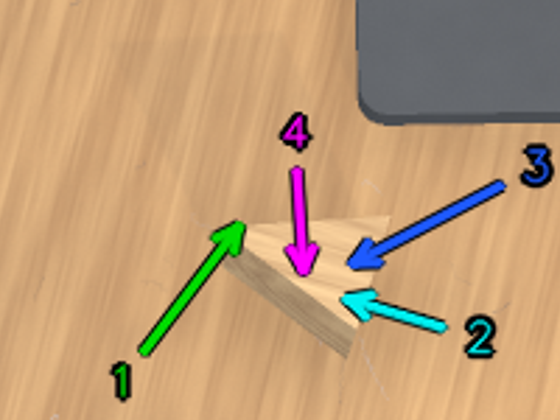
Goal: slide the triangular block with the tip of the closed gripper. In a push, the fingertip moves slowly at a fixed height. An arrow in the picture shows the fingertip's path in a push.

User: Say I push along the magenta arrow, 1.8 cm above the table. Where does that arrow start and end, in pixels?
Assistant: From [296, 171] to [303, 270]

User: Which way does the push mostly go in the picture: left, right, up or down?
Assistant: down

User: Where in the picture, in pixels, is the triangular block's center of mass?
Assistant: [318, 277]

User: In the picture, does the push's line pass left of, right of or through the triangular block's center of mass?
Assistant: Left of it

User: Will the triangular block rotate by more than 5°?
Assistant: Yes
